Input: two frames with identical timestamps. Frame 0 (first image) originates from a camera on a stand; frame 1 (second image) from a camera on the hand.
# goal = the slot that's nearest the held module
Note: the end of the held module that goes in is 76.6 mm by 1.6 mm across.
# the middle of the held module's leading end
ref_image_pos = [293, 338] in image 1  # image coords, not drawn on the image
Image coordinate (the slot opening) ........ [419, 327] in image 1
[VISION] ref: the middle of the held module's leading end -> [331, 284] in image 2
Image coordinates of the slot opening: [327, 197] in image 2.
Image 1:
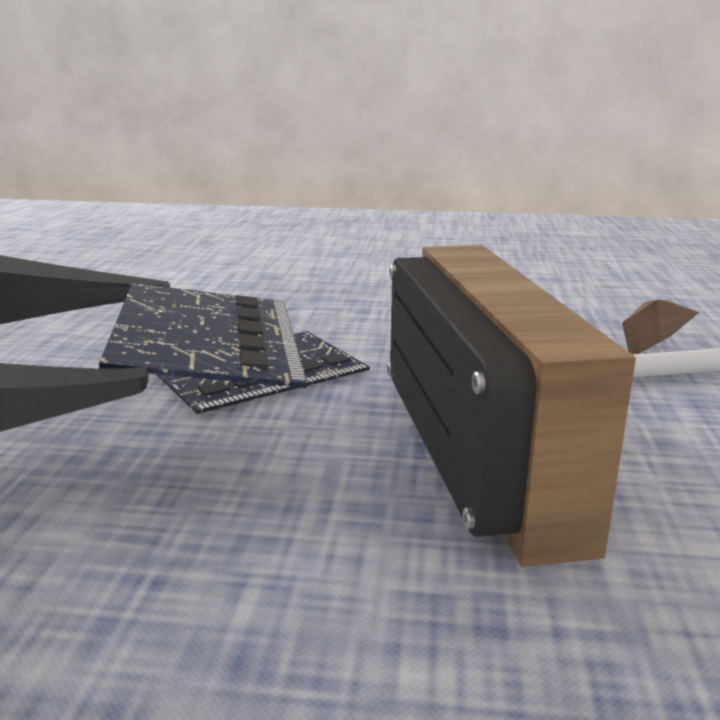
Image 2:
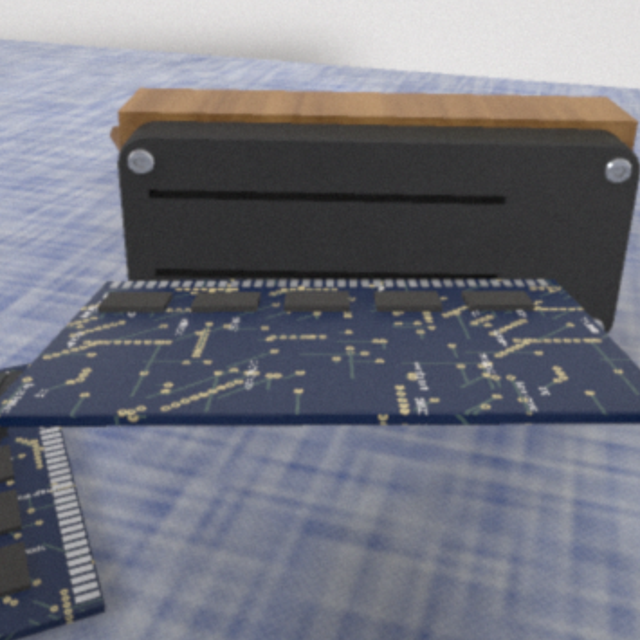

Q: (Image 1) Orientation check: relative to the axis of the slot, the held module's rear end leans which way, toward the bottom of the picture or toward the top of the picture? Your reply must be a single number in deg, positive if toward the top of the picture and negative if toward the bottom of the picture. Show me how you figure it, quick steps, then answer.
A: Leading end at [293, 338]
50 mm back along its center line: [126, 319]
If it were straight, that would be at [127, 346]
The difference has a component of 26.7 px toward the top of the picture
At about 3.36 px/mm, that's 26.7 / 3.36 = 7.9 mm
Its rear end leans asin(7.9 / 50) = 9° that way, so its leading end points toward the bottom of the picture
Answer: 9
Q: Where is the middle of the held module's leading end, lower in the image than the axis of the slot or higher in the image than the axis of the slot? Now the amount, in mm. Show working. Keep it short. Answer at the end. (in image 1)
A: Leading end at [293, 338], slot at [419, 327]
Gap along the axis ≈ 40.3 mm
Pushed straight in, it lands at [420, 331]
Its miss has a component of 3.9 px toward the bottom of the picture
Scale that way ≈ 3.14 px/mm
Offset = 3.9 / 3.14 = 1.2 mm
Answer: 1.2 mm lower
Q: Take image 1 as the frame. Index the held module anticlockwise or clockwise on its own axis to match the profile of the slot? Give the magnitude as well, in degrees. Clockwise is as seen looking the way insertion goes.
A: 1° clockwise
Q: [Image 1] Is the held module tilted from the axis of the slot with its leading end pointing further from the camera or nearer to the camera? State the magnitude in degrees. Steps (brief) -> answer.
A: If it were straight, the held module would be seen about 86° from end-on
It's seen about 82° from end-on
Its rear end leans 86 - 82 = 4° nearer to the camera, so its leading end points further from the camera
Answer: 4° further
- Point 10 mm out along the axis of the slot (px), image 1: [389, 329]
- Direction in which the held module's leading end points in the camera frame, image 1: [0.97, 0.10, 0.22]
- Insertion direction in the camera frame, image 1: [0.99, -0.06, 0.15]
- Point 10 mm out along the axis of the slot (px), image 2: [327, 214]
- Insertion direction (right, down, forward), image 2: [0.00, -0.41, 0.91]
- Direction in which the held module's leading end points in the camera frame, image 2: [-0.01, -0.24, 0.97]
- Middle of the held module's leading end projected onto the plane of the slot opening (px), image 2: [331, 201]
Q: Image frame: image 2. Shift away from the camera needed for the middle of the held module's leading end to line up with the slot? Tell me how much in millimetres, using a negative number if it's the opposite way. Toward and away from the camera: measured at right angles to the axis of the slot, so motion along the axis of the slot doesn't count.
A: -1.0
